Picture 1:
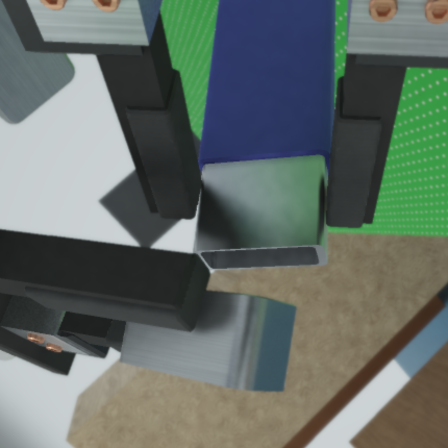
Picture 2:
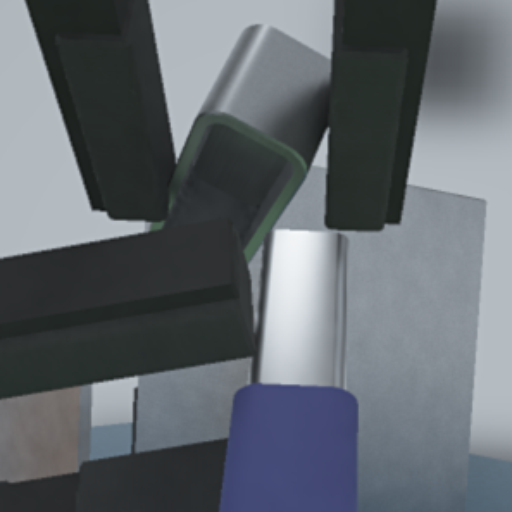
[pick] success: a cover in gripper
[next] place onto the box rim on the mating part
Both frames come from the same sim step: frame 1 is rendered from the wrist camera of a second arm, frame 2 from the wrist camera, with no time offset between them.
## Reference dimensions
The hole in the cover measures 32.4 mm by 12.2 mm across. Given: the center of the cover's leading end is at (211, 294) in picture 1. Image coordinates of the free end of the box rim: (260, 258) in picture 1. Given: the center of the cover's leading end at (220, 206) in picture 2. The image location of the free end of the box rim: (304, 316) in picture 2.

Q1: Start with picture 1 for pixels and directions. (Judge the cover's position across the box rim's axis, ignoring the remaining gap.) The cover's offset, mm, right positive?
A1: -10 mm
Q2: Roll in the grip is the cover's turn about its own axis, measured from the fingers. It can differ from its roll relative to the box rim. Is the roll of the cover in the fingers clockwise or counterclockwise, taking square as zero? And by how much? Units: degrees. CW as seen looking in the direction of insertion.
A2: counterclockwise, 21 deg
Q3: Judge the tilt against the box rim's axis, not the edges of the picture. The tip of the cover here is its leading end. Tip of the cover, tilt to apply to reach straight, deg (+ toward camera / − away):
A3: -18°
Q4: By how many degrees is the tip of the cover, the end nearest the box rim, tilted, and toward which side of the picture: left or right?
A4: 5° to the right
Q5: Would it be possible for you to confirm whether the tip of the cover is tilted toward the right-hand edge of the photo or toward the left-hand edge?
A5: It is tilted toward the right-hand edge.
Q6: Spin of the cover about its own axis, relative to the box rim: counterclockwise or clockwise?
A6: counterclockwise
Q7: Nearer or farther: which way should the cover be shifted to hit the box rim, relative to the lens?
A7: Farther
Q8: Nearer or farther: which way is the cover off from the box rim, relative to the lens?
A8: Nearer
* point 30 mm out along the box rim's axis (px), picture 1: (251, 385)
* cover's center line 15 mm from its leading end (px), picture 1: (199, 367)
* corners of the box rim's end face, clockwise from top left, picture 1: (190, 251), (322, 244), (328, 265), (205, 270)
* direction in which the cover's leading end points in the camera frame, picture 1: [0.16, -0.98, 0.09]
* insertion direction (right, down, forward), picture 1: [0.04, -0.92, 0.39]
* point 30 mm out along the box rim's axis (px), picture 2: (313, 174)
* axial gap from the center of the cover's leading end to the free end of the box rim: 14 mm
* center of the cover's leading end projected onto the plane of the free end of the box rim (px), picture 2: (208, 278)
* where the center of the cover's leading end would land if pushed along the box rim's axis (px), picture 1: (218, 233)
